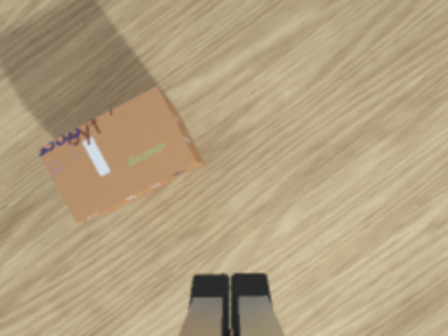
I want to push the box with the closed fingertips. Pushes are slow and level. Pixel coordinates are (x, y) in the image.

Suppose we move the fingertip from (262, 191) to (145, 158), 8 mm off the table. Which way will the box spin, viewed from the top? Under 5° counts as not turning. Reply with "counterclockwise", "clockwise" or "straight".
counterclockwise
